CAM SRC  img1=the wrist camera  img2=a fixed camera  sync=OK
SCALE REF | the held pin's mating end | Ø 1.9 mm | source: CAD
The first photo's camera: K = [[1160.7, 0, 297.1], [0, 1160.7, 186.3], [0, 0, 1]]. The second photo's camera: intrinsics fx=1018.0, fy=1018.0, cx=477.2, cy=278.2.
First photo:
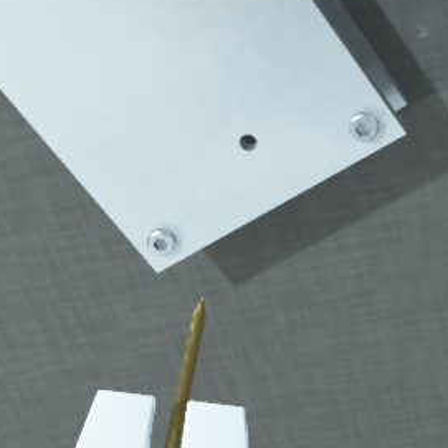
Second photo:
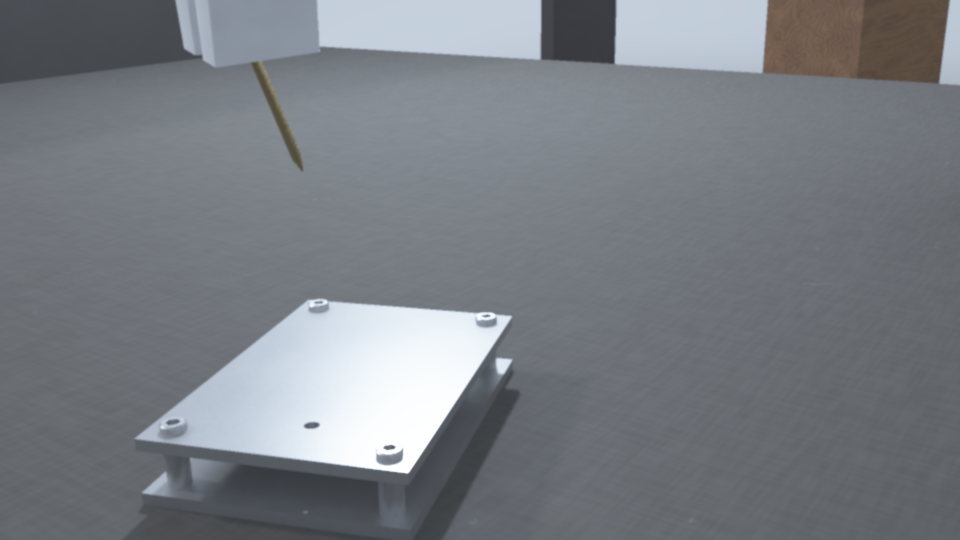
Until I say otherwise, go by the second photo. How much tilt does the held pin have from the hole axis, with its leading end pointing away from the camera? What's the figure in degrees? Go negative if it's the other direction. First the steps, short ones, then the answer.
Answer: If it were straight, the held pin would be seen about 78° from end-on
It's seen about 70° from end-on
Its back end leans 78 - 70 = 8° closer to the camera, so its leading end points farther from the camera
=> 8

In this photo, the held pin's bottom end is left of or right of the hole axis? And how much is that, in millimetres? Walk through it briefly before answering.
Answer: Leading end at (302, 171), hole at (311, 425)
Gap along the axis ≈ 52.1 mm
Pushed straight in, it lands at (320, 423)
Its miss has a component of 8.5 px right
Scale that way ≈ 5.0 px/mm
Offset = 8.5 / 5.0 = 1.7 mm
=> right, 1.7 mm

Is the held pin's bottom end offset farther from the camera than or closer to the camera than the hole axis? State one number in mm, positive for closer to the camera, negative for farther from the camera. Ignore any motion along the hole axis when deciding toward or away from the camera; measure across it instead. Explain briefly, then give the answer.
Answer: The second photo: leading end at (302, 171), hole at (311, 425)
The first photo: leading end at (202, 299), hole at (248, 142)
Let g be the gap along the axis, d the offset away from the second photo's camera, and s the offset to the right in the second photo
s ≈ 1.7 mm
In the second photo it looks 47.1 mm out along the axis: 0.9 g + 0.44 d = 47.1
In the first photo it looks -0.2 mm across the axis (right is positive): -0.97 d + 0.25 s = -0.2
Solving: g = 52.0 mm, d = 0.6 mm
=> -0.6

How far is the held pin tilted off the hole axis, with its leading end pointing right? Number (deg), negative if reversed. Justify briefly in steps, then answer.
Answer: Leading end at (302, 171)
20 mm back along its center line: (260, 72)
If it were straight, that would be at (295, 62)
The difference has a component of 34.8 px left
At about 5.67 px/mm, that's 34.8 / 5.67 = 6.1 mm
Its back end leans asin(6.1 / 20) = 18° that way, so its leading end points right
=> 18
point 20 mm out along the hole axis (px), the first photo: (232, 197)
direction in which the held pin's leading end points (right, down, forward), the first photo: [0.12, -0.75, 0.65]
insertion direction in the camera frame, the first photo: [0.09, -0.49, 0.87]
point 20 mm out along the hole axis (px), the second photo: (305, 333)
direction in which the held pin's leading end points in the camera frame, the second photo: [0.29, 0.83, 0.48]
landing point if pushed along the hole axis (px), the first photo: (249, 134)
